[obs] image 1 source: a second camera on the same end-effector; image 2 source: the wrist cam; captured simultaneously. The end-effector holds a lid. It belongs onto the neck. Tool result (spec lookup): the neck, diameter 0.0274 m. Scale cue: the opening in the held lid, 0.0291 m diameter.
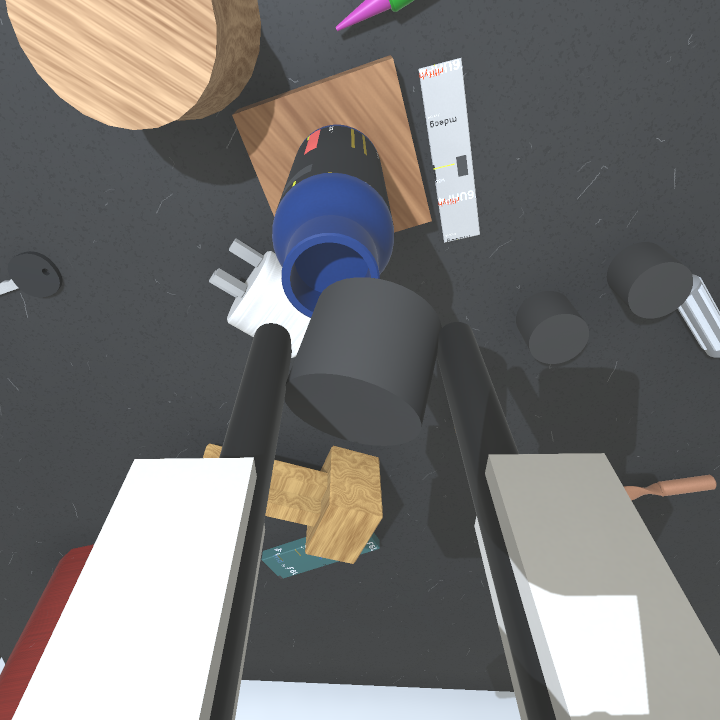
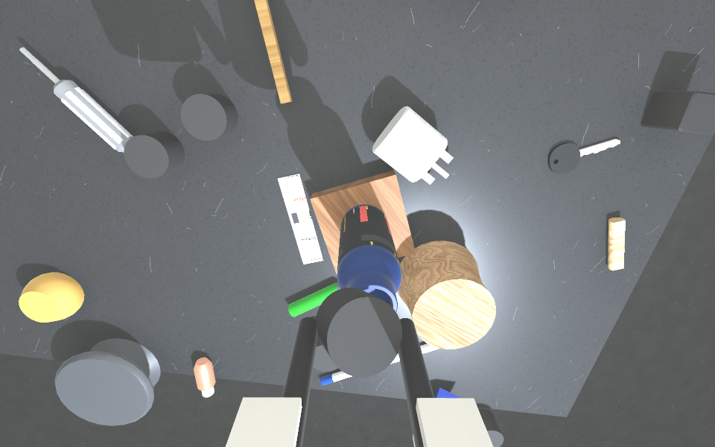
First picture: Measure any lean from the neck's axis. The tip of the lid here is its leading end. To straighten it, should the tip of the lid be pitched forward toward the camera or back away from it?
The tip should be pitched back away from the camera.
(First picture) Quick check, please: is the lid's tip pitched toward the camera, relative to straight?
Yes
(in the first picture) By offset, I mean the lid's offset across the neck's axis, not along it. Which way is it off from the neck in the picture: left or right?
Right
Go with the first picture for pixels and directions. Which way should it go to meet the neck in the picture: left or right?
Left
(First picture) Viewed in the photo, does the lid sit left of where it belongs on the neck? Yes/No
No
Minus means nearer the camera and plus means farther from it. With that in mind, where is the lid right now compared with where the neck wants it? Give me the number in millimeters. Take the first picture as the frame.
+3 mm
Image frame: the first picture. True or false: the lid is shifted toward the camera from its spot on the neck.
False
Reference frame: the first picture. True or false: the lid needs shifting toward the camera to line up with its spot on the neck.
True
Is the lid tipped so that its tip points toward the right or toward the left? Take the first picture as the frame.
Its tip points toward the right.
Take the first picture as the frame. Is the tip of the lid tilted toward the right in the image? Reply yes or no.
yes
